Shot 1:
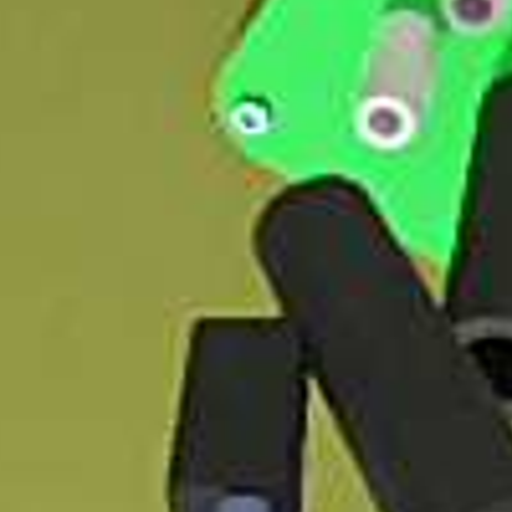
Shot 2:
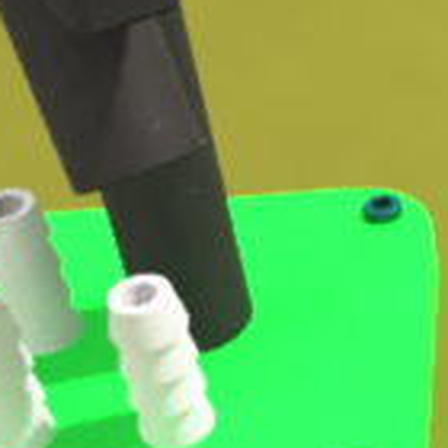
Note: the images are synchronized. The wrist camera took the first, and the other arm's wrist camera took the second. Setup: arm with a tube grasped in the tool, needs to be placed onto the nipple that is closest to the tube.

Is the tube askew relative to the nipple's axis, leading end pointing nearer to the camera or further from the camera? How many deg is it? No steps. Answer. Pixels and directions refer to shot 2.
29° nearer
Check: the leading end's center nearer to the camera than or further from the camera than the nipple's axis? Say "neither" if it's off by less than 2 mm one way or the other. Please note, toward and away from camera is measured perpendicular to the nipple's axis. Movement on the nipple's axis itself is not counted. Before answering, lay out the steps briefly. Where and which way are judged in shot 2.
Shot 2: leading end at (140, 171), nipple at (139, 294)
Shot 1: leading end at (314, 226), nipple at (384, 122)
Let g be the gap along the axis, d the offset away from shot 2's camera, and s the offset to the right in shot 2
s ≈ 3.1 mm
In shot 2 it looks 10.0 mm out along the axis: 0.81 g + 0.58 d - 0.01 s = 10.0
In shot 1 it looks -3.7 mm across the axis (right is positive): 1.0 d - 0.01 s = -3.7
Solving: g = 15.0 mm, d = -3.7 mm
Answer: nearer
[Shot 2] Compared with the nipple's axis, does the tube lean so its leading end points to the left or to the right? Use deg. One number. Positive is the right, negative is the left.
6
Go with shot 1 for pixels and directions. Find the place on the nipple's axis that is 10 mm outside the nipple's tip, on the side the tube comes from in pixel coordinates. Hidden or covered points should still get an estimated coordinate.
(368, 180)
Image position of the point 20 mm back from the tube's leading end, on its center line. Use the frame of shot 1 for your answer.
(392, 368)
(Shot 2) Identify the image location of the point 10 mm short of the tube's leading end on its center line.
(95, 59)
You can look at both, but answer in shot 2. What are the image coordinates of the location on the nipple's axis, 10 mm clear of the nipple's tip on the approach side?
(113, 205)
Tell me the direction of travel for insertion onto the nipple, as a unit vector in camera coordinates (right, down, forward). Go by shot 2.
[0.13, 0.70, 0.70]
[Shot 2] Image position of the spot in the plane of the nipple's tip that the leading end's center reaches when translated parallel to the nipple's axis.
(178, 308)
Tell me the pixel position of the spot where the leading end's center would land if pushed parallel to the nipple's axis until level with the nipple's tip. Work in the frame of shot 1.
(342, 136)
